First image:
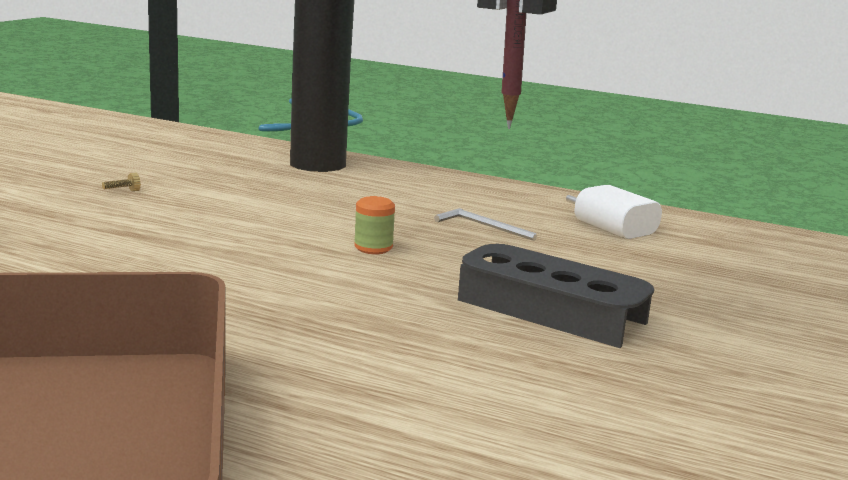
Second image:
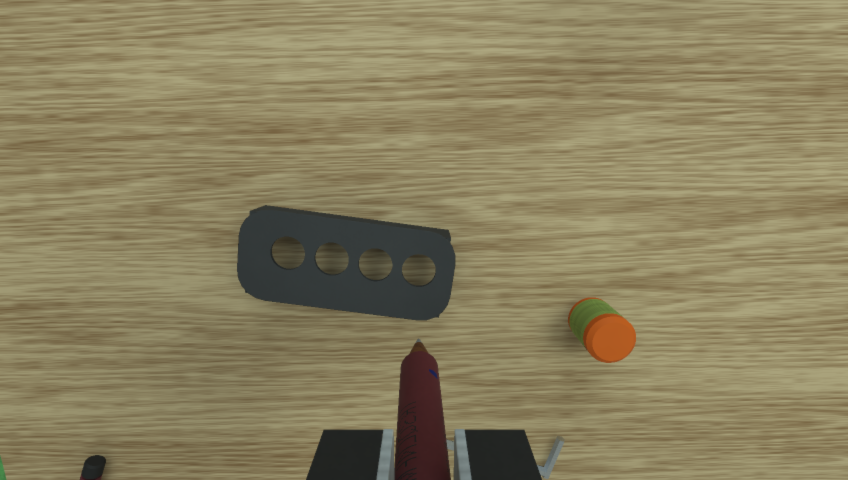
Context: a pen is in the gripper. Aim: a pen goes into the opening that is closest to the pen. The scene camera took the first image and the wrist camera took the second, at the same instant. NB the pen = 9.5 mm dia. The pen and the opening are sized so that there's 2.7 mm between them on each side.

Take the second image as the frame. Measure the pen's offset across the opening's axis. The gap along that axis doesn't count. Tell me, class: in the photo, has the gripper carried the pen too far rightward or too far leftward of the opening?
It has carried it too far rightward.
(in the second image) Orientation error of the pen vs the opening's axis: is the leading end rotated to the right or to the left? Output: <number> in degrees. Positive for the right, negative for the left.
-1
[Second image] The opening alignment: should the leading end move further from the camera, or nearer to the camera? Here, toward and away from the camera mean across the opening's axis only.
Nearer
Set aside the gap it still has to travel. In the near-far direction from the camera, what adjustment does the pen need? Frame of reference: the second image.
Move it nearer the camera.
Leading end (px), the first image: (508, 128)
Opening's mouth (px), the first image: (497, 258)
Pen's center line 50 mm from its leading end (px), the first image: (515, 25)
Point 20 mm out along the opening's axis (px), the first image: (500, 220)
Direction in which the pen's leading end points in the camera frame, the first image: [-0.04, 0.94, 0.33]
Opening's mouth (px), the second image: (418, 270)
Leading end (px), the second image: (418, 340)
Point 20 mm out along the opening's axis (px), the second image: (418, 284)
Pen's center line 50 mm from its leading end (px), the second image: (421, 454)
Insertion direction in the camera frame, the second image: [0.00, -0.21, 0.98]
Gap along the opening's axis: 67 mm
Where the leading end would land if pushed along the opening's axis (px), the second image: (420, 274)
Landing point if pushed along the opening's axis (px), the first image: (497, 256)
